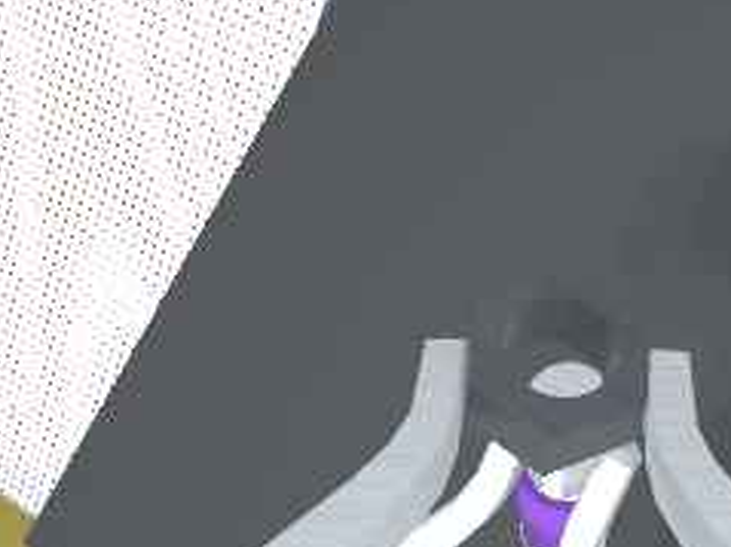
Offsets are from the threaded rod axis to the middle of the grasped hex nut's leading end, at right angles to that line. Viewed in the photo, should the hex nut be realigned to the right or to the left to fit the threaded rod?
Right
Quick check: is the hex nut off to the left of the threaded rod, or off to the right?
It's off to the left.
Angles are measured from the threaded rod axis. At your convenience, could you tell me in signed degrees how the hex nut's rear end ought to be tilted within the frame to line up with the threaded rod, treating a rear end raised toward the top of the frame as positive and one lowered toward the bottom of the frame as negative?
-12°
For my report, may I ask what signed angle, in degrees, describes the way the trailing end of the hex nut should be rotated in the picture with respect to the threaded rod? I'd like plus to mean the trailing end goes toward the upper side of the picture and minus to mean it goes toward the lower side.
-12°
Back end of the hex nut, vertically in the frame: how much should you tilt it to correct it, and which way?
12°, down
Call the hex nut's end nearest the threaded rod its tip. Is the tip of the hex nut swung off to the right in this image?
No.
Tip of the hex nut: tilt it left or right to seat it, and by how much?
Right by 6°
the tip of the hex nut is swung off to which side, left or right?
left
